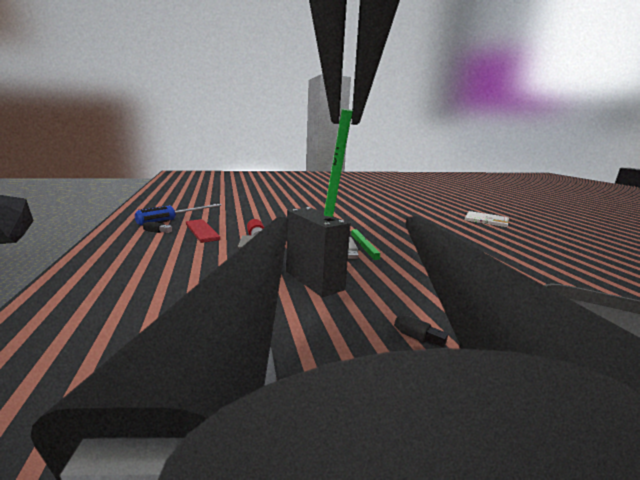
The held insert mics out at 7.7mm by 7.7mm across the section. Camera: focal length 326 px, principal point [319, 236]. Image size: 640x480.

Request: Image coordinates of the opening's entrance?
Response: [329, 219]

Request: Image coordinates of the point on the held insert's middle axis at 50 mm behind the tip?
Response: [339, 153]

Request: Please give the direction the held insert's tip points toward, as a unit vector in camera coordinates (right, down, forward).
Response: [-0.15, 0.87, 0.47]

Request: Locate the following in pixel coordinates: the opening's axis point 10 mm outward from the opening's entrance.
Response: [330, 207]

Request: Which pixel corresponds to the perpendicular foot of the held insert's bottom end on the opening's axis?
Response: [329, 213]

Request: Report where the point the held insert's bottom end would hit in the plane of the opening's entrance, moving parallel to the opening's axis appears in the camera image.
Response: [328, 220]

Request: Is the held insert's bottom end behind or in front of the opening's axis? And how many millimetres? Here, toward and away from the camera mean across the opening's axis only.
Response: Hard to tell from this view: somewhere between 9 mm in front and 4 mm behind. I'd look again from closer, or from another side.

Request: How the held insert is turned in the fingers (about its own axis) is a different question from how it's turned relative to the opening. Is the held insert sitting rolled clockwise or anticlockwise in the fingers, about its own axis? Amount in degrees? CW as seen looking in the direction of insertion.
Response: Unclear from this view: probably between 28° clockwise and 21° anticlockwise. A closer look or another angle would help.

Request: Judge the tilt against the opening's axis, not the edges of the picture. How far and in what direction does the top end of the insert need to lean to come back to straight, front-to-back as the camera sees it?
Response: 9° away from the camera

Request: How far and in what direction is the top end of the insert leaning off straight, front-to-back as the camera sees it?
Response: 9° toward the camera

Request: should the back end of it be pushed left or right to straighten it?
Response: left

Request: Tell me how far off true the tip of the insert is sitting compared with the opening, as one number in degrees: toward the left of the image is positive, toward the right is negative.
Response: 6°
